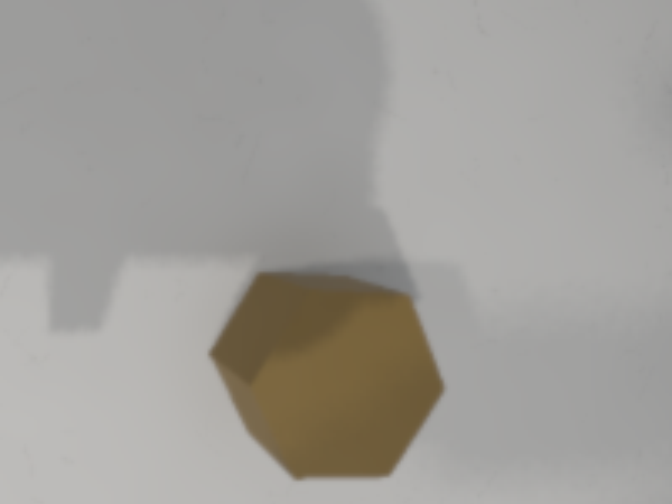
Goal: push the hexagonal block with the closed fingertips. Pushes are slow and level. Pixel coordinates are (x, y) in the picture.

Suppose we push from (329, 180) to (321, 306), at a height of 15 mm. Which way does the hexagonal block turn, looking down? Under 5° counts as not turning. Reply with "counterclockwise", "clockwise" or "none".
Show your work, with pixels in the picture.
In the picture, it goes mostly down.
The center of mass is at (323, 369). Projected to the push's height, it's at (315, 365).
The push's line passes through the center of mass.
Pushing down, through the center of mass, slides it with almost no turn.
Answer: none
